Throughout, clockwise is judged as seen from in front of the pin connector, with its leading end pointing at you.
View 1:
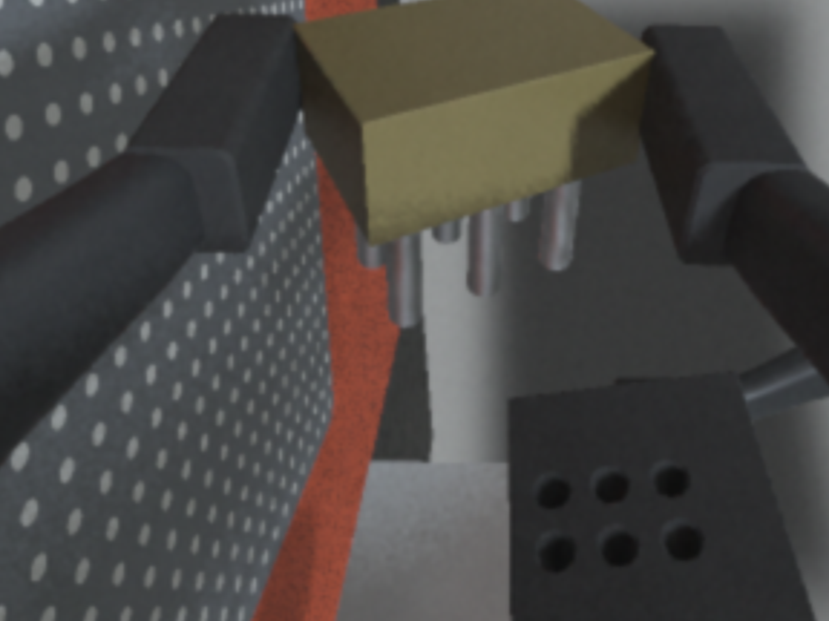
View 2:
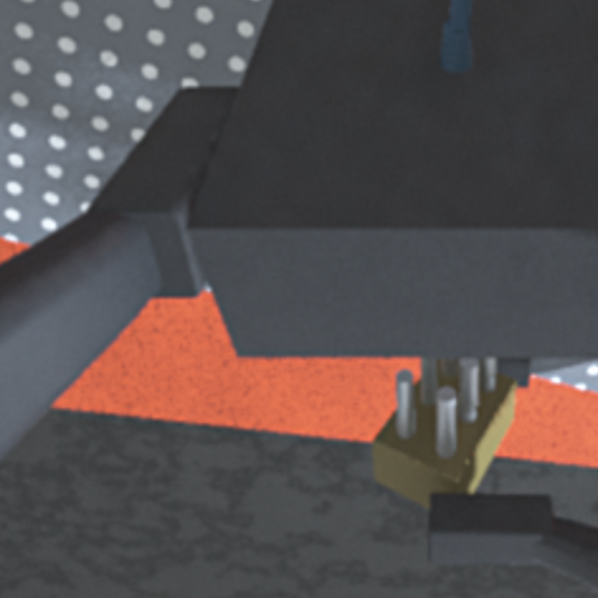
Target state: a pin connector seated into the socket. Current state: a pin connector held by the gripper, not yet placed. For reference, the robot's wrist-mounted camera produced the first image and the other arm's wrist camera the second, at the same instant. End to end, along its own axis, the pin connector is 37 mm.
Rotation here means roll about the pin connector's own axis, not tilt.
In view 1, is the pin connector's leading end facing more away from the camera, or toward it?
Away

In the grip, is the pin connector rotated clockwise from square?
Yes
